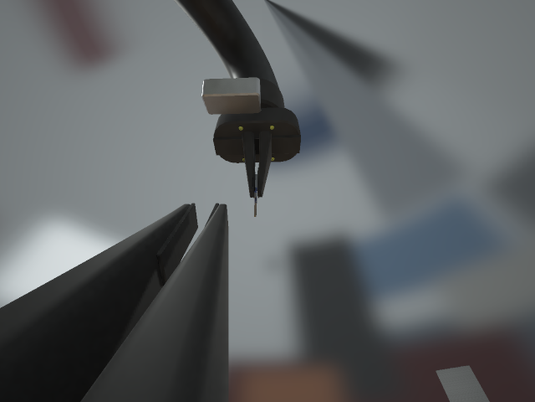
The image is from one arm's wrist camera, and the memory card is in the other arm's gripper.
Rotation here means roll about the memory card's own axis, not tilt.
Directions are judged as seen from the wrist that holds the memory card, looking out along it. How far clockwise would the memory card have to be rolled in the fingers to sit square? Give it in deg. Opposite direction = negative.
+5

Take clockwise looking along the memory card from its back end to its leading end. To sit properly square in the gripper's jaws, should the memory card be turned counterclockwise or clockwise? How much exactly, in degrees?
Clockwise, 5°

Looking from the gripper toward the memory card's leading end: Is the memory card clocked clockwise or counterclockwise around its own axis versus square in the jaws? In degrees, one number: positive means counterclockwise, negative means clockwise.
+5
